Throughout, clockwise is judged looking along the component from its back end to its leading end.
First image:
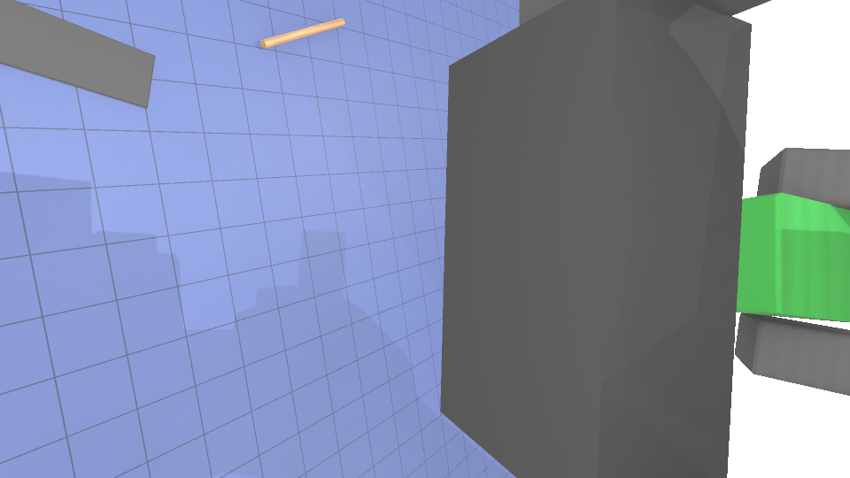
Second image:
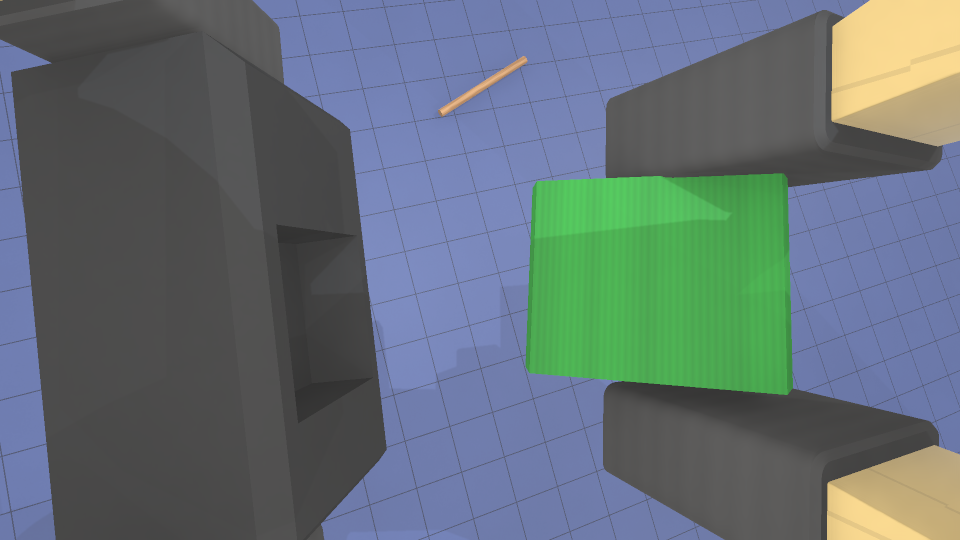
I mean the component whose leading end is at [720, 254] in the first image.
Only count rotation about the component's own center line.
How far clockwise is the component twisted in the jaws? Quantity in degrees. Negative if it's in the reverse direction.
8
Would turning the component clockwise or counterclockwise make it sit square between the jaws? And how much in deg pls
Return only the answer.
8° counterclockwise
